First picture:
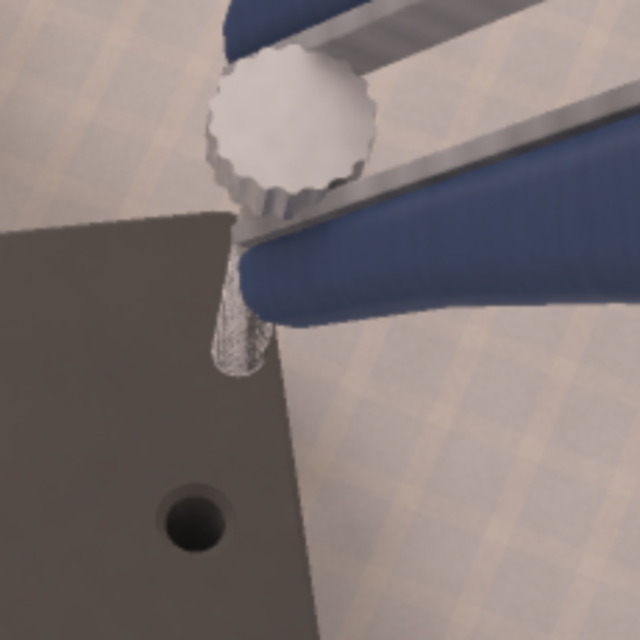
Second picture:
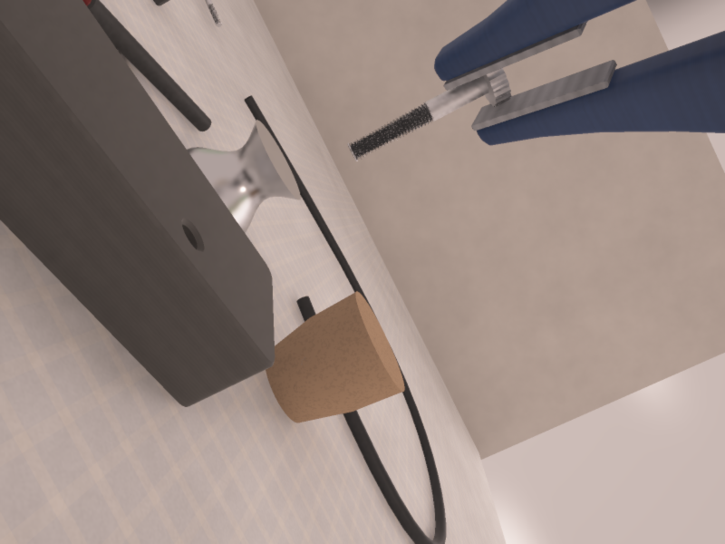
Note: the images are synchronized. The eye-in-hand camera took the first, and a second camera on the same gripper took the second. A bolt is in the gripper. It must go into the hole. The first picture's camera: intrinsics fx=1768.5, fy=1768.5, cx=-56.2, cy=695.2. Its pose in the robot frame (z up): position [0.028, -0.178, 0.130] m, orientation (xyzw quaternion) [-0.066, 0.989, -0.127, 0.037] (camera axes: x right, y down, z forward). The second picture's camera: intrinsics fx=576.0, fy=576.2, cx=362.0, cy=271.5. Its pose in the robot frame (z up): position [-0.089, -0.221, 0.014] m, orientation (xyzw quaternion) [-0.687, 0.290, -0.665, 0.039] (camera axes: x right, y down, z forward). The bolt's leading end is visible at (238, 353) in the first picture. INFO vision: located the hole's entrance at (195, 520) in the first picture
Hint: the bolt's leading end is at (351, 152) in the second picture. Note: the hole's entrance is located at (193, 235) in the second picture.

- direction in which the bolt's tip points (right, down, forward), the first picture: [0.06, 0.25, 0.97]
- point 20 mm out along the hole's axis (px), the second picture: (282, 188)
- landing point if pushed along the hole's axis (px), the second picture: (192, 235)
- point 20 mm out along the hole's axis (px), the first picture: (215, 434)
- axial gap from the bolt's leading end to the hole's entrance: 35 mm
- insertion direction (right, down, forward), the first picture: [0.06, 0.26, 0.96]
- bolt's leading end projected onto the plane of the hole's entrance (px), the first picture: (199, 521)
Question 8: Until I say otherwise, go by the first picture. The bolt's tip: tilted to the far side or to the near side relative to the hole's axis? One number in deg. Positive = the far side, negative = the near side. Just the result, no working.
0.2
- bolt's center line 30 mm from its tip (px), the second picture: (496, 76)
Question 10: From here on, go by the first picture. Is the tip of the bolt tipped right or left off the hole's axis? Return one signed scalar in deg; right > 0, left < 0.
0.0
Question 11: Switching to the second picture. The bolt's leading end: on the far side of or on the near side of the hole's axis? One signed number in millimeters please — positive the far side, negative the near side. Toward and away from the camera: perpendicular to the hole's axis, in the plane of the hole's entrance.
0
